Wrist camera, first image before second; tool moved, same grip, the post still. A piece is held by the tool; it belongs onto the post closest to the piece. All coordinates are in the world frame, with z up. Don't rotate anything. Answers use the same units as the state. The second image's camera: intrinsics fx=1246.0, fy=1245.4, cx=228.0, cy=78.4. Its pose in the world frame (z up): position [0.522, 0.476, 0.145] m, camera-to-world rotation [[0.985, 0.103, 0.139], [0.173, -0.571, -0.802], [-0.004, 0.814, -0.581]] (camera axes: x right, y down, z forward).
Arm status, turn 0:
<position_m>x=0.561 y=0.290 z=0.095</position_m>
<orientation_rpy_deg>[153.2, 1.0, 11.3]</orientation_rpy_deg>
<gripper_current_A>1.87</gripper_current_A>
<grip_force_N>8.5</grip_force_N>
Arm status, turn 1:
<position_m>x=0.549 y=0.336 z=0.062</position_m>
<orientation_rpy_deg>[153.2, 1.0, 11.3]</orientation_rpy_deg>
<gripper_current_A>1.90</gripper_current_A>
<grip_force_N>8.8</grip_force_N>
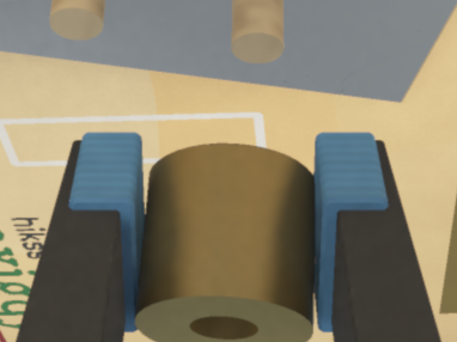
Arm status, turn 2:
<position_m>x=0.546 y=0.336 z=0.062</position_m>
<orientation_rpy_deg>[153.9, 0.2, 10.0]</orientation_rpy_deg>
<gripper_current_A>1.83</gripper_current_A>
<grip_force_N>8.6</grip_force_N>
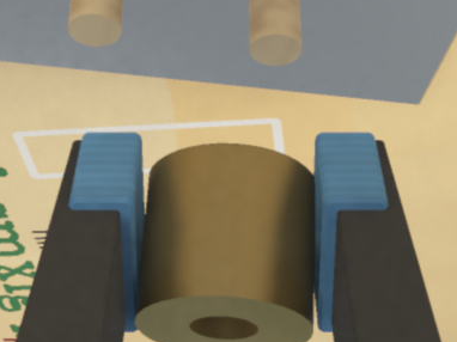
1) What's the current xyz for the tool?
x=0.546 y=0.336 z=0.062

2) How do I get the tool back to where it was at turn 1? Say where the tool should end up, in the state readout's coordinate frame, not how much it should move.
x=0.549 y=0.336 z=0.062
